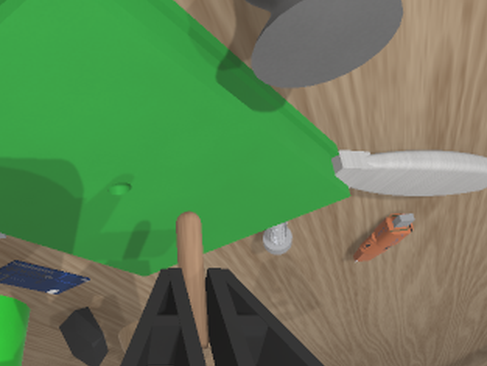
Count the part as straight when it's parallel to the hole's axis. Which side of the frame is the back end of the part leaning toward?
Left
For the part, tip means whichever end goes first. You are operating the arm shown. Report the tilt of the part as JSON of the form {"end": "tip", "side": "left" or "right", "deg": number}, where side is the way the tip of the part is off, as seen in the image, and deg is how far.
{"end": "tip", "side": "right", "deg": 6}
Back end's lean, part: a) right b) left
b
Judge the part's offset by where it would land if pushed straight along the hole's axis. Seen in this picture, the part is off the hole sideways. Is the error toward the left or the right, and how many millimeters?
Toward the right, 17.1 mm
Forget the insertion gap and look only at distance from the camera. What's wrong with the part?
Too close to the camera.
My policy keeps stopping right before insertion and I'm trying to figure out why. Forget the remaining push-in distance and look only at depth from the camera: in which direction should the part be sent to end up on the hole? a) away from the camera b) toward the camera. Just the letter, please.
a
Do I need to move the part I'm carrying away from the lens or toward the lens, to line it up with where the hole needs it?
I need to move it away from the lens.
